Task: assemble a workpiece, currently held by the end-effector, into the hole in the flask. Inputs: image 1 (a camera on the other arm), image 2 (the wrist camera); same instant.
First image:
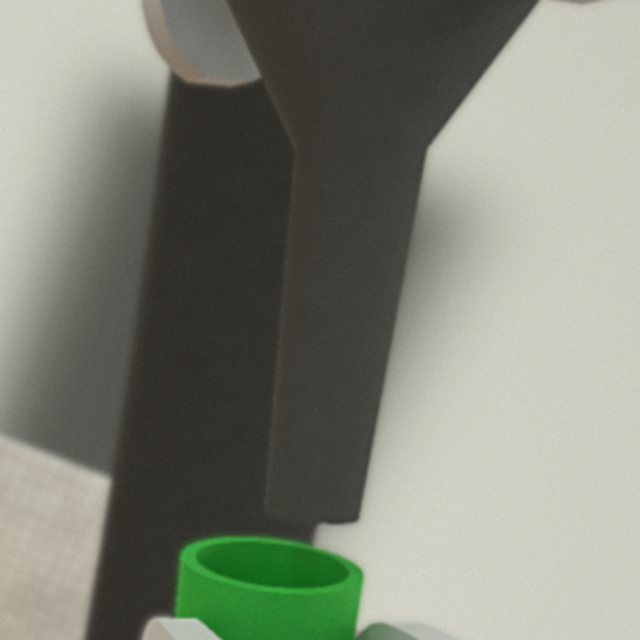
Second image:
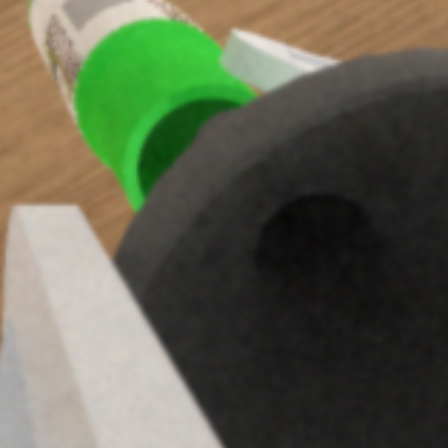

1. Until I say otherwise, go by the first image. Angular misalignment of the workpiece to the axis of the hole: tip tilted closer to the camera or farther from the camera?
closer
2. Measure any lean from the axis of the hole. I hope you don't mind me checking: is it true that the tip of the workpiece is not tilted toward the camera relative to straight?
No
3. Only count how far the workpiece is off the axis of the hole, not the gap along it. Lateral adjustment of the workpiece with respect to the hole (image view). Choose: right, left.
Left
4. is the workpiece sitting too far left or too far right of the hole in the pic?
too far right
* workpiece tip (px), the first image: (311, 514)
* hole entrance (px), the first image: (270, 563)
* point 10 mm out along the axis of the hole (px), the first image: (280, 486)
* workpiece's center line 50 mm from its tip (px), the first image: (369, 78)
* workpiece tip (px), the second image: (236, 154)
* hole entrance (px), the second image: (208, 167)
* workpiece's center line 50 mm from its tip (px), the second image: (340, 280)
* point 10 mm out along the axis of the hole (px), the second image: (226, 190)
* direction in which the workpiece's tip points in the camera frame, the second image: [0.02, -0.18, 0.98]
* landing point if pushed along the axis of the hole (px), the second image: (224, 140)
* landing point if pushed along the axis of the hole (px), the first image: (304, 565)
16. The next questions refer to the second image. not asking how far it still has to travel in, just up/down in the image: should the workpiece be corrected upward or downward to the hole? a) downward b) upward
a
